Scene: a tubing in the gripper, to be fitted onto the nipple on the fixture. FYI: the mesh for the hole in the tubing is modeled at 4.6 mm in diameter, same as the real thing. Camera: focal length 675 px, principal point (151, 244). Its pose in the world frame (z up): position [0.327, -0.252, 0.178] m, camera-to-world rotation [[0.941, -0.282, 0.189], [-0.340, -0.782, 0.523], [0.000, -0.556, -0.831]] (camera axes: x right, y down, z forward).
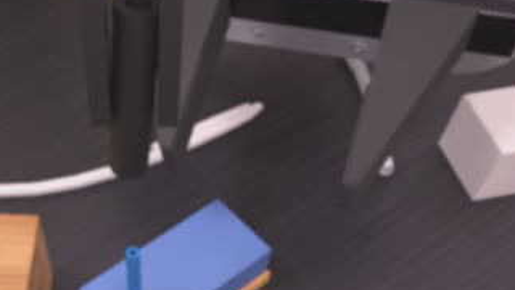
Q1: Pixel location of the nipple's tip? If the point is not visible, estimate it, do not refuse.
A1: (132, 252)
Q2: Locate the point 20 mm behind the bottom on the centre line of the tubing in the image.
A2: (132, 97)
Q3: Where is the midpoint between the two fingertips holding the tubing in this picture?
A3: (135, 112)
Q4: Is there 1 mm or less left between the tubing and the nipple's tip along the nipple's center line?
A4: No
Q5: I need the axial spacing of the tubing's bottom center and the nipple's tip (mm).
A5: 29.4
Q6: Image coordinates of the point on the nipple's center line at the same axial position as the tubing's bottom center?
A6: (129, 180)
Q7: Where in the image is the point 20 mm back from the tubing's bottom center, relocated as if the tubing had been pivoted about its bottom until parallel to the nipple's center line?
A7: (126, 101)
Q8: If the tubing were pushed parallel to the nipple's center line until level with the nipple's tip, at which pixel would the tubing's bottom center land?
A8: (132, 239)
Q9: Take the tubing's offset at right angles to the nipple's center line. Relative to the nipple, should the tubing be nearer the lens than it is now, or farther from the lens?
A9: Nearer
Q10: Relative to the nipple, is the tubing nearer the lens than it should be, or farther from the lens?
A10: Farther
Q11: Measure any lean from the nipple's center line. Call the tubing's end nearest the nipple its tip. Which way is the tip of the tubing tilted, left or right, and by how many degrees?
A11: Left, 4 degrees
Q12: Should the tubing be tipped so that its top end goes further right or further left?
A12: left
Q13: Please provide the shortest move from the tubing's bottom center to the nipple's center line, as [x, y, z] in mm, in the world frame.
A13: [-1.1, -3.8, 0.0]
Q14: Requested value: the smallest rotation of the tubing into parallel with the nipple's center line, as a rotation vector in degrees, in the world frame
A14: [2, -5, 0]
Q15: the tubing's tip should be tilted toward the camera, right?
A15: no
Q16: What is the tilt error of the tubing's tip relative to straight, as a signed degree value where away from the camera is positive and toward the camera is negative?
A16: -3°
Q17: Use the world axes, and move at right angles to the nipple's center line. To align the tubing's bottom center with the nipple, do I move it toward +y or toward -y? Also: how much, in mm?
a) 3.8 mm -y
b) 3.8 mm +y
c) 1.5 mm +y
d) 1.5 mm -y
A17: a
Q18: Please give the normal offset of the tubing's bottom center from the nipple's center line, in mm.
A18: 4.0
